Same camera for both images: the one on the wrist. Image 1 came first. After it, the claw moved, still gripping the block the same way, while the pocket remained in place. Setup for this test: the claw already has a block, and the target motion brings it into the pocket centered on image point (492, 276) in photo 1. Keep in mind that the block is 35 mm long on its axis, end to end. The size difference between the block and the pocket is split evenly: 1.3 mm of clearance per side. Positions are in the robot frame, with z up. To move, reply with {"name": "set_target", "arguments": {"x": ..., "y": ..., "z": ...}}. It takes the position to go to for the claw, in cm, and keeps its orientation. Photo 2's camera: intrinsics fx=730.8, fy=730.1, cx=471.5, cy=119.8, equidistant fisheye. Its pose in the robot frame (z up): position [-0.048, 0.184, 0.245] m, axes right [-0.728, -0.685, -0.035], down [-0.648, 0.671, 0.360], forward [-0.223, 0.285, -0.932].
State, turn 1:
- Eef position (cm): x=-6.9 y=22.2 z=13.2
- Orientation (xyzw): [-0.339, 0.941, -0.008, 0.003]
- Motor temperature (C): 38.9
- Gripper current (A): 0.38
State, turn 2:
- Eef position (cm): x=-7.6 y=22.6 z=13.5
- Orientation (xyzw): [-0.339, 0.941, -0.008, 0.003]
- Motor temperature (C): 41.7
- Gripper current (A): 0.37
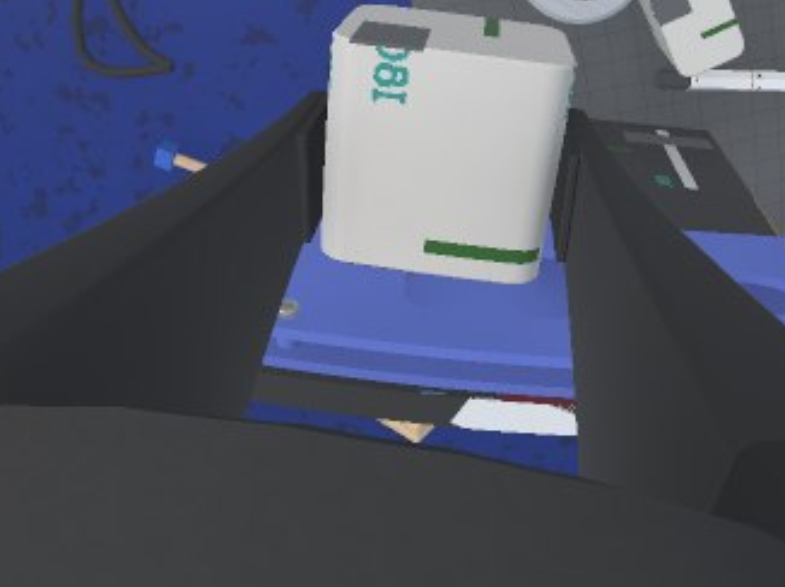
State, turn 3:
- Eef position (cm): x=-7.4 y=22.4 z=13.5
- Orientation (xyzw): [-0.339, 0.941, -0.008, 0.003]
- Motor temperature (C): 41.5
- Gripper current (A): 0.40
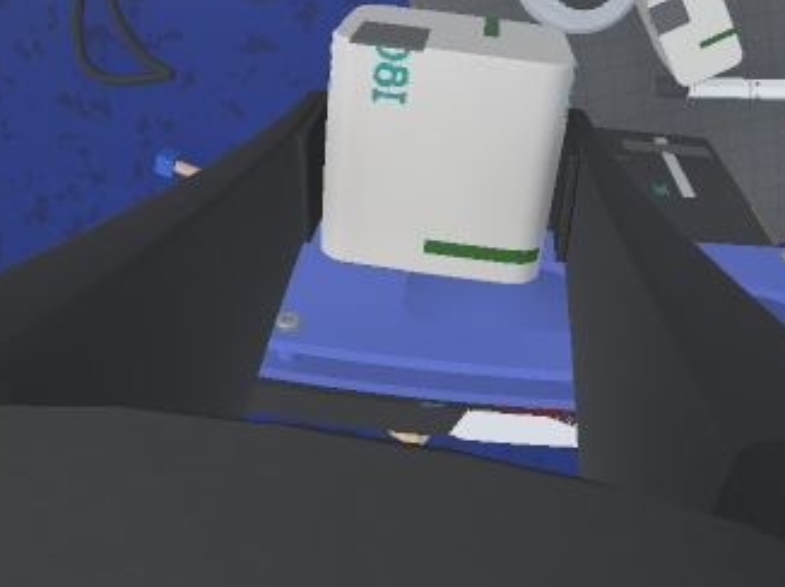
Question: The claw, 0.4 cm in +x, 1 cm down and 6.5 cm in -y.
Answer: {"name": "set_target", "arguments": {"x": -7.0, "y": 15.9, "z": 12.5}}
